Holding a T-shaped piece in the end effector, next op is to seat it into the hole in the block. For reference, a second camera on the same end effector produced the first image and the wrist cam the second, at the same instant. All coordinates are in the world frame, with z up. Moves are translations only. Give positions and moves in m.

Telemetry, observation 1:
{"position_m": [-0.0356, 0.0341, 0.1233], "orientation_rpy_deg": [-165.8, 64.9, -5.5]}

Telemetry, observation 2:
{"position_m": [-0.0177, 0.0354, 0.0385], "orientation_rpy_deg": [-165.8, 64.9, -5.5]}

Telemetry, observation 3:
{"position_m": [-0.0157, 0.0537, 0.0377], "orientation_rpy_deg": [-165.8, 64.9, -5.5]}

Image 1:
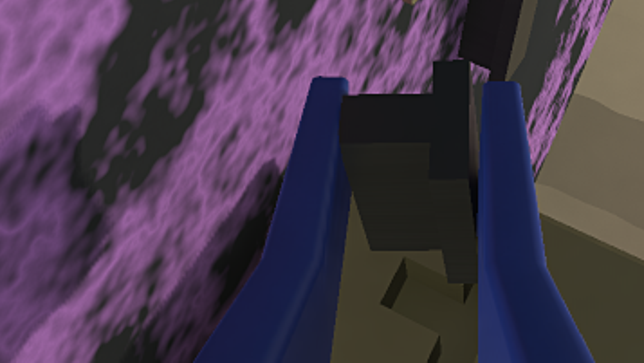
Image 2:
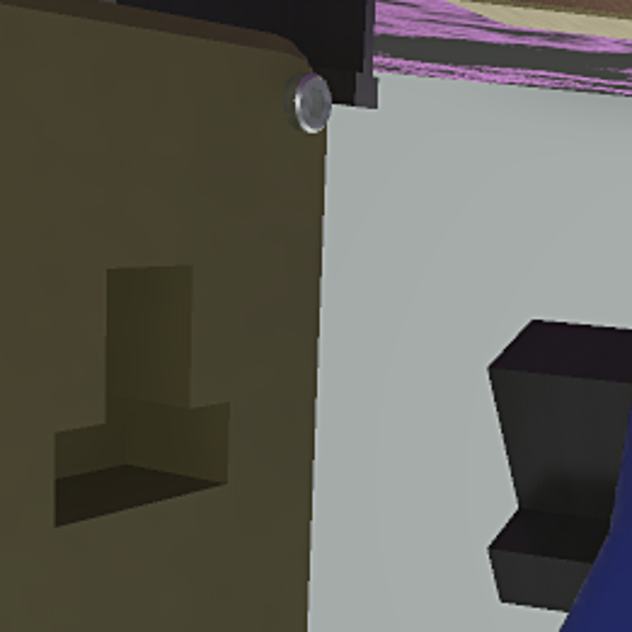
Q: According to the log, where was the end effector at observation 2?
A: [-0.0177, 0.0354, 0.0385]
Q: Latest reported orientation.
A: [-165.8, 64.9, -5.5]
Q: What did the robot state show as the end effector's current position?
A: [-0.0157, 0.0537, 0.0377]
